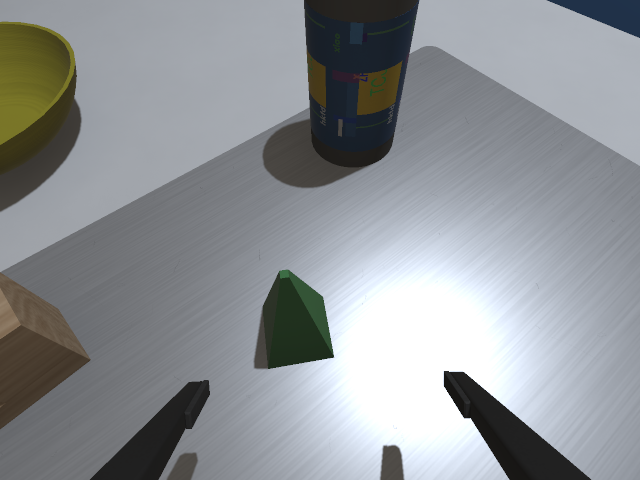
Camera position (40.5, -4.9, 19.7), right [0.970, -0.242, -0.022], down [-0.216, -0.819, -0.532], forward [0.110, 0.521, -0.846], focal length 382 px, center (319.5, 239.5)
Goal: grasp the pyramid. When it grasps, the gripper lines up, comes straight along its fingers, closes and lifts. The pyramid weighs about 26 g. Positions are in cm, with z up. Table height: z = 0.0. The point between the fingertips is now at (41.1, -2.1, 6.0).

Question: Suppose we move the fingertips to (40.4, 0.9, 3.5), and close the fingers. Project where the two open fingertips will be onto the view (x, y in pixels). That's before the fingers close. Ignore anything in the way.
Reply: (202, 333) and (384, 326)

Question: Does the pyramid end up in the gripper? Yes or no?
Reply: No

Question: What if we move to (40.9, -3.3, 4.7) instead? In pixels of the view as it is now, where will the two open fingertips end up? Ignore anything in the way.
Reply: (219, 429) and (443, 421)

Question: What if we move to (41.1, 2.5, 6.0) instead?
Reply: (199, 271) and (396, 264)

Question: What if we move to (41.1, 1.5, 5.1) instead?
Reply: (207, 303) and (402, 296)

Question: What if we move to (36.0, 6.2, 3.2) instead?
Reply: (108, 256) and (266, 250)

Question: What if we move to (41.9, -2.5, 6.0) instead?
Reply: (234, 394) and (469, 385)

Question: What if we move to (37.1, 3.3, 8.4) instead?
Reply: (64, 246) and (291, 238)

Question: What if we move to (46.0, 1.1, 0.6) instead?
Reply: (325, 321) and (479, 315)
